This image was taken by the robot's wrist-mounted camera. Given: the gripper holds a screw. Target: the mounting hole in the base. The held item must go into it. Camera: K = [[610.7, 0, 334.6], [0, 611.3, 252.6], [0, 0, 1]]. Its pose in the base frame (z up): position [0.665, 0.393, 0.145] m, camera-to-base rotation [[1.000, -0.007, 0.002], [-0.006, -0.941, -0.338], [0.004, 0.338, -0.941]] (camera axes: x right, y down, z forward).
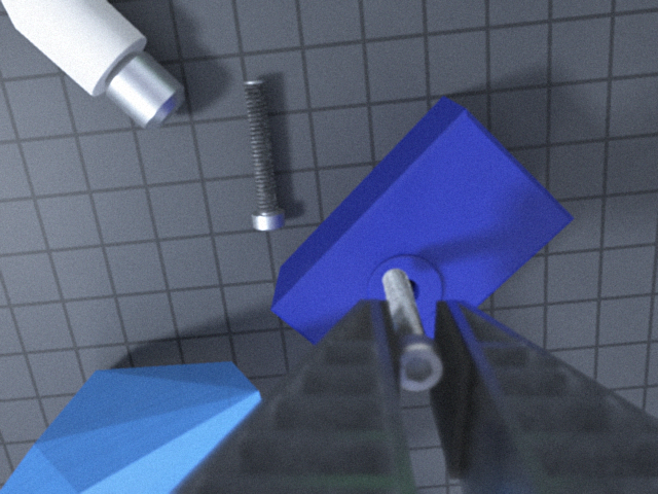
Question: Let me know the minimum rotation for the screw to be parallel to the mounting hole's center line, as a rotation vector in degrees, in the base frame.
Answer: [0, 0, 0]
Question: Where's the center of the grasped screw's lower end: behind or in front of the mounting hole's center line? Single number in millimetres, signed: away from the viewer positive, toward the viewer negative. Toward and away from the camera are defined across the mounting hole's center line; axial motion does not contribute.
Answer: -6
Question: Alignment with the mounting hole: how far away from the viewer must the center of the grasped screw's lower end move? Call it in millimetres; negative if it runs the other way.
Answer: 6
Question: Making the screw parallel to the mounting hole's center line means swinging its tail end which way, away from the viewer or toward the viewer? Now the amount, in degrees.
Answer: 0°
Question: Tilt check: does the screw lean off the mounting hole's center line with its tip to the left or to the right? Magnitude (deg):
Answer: 0°
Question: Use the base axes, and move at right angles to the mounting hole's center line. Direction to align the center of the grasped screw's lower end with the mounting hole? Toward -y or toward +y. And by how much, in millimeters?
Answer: -y, 5 mm
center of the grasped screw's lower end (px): (395, 279)
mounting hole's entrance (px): (405, 292)
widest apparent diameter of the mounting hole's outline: 28 px
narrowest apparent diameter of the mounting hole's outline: 26 px
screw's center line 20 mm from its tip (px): (407, 325)
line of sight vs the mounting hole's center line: 24°
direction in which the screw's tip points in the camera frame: [0.00, -0.34, 0.94]
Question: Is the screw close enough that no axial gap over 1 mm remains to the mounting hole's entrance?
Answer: no
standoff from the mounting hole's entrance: 7 mm
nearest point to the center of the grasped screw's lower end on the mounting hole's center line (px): (409, 305)
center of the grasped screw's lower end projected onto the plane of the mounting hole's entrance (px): (392, 267)
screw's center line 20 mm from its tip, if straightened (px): (407, 325)
